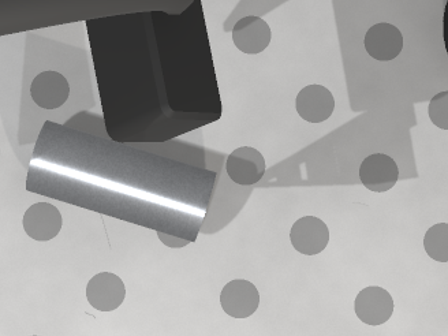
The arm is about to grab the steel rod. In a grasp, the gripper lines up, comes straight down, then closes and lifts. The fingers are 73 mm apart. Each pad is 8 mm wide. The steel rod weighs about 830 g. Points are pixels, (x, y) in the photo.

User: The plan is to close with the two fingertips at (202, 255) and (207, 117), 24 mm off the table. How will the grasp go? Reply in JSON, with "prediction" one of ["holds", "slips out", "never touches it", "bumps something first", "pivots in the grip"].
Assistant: {"prediction": "slips out"}
